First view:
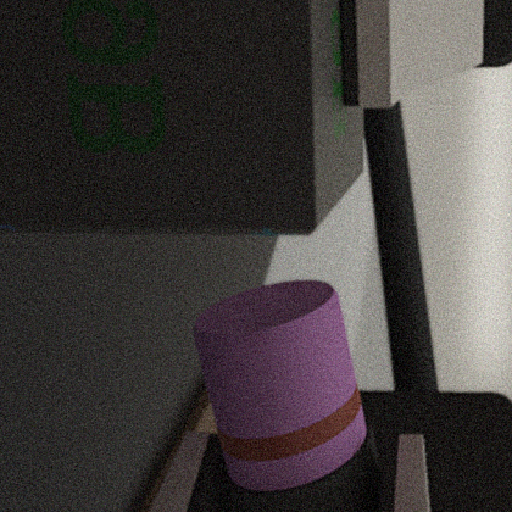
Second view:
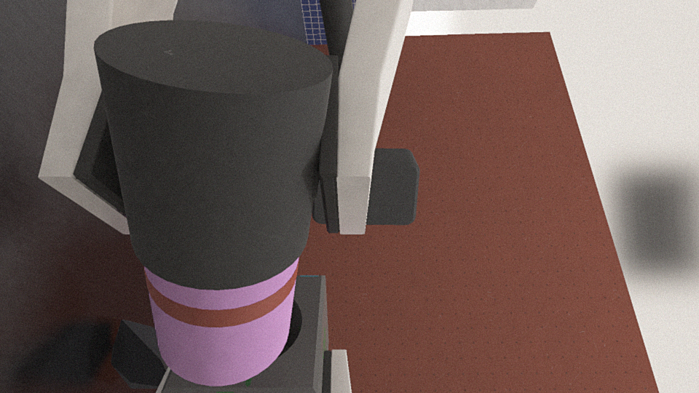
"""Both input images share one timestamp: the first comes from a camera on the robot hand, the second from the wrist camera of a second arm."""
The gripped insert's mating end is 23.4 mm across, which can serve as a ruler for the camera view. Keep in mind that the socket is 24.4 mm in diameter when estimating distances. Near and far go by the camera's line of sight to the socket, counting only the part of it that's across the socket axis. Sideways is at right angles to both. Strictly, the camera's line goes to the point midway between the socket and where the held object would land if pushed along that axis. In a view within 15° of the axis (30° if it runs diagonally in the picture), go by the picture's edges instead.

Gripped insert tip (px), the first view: [266, 304]
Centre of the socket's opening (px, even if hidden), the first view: [213, 200]
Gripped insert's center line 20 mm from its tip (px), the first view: [291, 415]
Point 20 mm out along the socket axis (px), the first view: [221, 343]
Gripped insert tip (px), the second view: [226, 329]
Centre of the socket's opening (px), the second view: [254, 323]
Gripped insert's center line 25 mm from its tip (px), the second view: [225, 228]
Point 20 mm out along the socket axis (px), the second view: [242, 267]
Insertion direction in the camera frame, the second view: [0.00, 0.82, 0.57]
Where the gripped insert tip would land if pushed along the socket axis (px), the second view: [243, 390]
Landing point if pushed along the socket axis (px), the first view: [260, 176]
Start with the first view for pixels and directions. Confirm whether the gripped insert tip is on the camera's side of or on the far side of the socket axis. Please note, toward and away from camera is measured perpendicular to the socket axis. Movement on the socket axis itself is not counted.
Far side
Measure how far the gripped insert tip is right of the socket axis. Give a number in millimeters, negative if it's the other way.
+6.6
